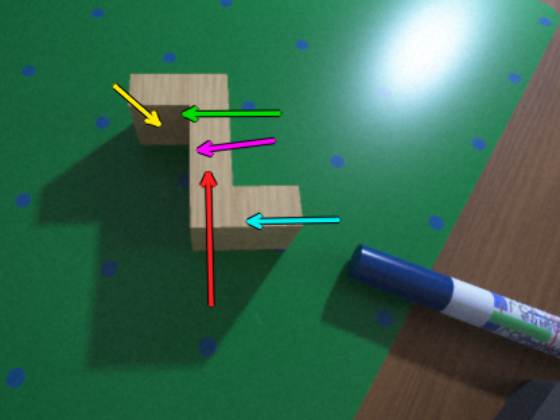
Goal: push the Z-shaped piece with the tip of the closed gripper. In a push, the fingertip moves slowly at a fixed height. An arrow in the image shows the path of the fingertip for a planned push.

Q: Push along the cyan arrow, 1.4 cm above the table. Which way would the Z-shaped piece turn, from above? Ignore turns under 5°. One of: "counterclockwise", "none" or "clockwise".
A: clockwise

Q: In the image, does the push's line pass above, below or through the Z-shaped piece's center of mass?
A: Below it

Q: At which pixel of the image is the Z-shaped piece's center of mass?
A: (209, 162)

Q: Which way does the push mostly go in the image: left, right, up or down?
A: left

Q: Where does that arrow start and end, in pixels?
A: From (338, 219) to (249, 221)
